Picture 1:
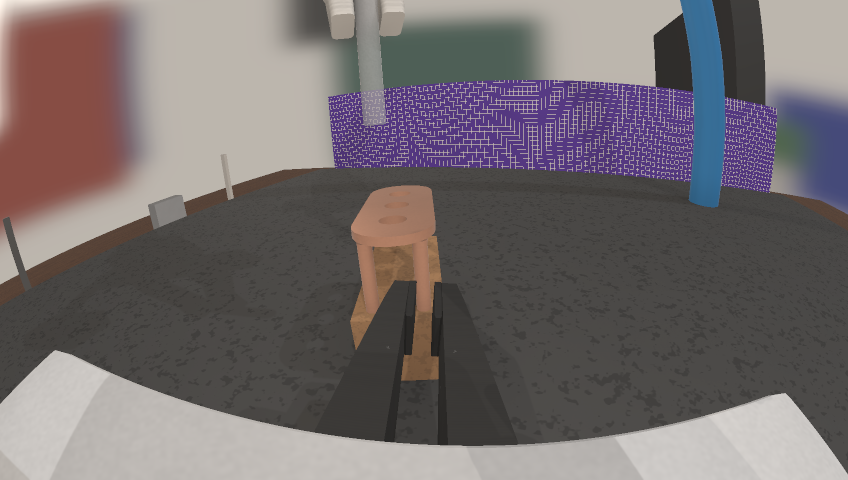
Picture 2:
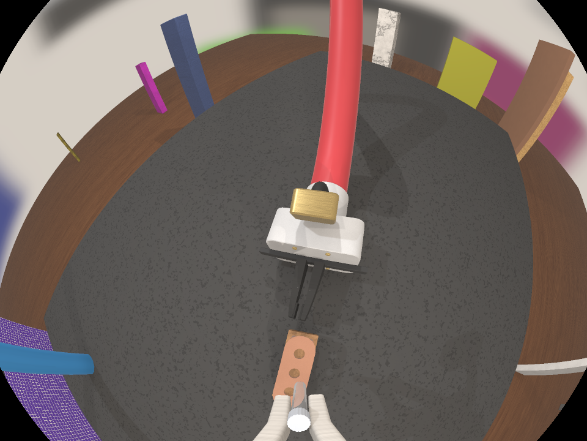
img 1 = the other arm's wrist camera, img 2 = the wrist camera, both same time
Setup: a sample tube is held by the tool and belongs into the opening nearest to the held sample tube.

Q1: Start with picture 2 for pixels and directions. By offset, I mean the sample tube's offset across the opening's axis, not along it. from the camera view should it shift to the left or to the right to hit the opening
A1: to the left
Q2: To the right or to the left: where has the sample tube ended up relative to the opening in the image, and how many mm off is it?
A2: To the right, 5.7 mm
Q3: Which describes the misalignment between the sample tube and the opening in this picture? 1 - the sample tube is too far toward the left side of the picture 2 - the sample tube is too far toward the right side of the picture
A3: 2
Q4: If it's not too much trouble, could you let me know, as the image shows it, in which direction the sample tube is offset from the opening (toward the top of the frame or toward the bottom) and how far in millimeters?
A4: Toward the bottom of the frame, 2.6 mm
